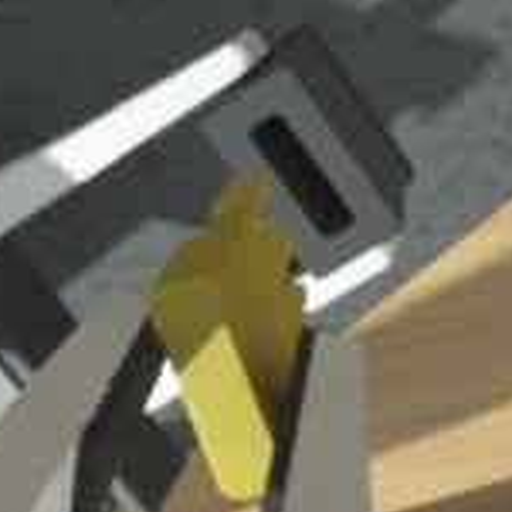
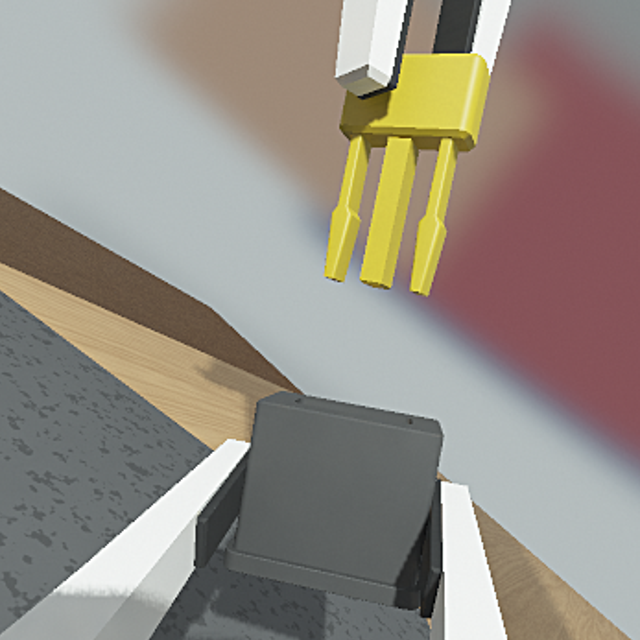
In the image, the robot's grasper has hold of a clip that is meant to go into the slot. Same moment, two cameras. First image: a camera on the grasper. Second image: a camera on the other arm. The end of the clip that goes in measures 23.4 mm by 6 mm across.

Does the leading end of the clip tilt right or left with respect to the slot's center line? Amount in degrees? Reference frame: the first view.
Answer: 2° left
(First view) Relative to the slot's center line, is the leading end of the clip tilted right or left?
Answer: left
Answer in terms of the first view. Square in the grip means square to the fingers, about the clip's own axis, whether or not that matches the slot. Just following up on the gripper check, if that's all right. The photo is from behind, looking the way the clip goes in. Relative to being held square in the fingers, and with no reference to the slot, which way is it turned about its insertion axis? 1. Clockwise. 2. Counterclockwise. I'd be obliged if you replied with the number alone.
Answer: 2
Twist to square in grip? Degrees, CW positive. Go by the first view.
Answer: +29°
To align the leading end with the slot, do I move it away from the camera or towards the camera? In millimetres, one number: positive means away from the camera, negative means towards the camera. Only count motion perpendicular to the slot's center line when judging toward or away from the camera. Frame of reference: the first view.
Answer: -2
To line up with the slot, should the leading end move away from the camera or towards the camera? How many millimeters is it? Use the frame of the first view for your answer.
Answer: 2 mm towards
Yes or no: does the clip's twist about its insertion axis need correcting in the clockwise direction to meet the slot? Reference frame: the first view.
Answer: No
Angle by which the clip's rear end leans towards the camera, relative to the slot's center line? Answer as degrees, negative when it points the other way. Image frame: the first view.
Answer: 0
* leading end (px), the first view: (269, 238)
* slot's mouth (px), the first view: (302, 176)
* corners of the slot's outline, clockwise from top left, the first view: (244, 132), (278, 109), (359, 221), (325, 242)
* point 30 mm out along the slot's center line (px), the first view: (278, 239)
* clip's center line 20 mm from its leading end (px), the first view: (251, 296)
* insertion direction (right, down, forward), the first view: [0.15, -0.27, 0.95]
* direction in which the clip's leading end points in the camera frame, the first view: [0.11, -0.28, 0.95]
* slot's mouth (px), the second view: (354, 410)
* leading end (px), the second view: (375, 286)
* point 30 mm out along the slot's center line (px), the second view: (378, 269)
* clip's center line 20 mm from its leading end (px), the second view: (395, 188)
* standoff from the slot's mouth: 26 mm
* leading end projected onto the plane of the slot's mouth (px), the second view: (353, 412)
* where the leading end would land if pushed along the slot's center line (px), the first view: (291, 184)
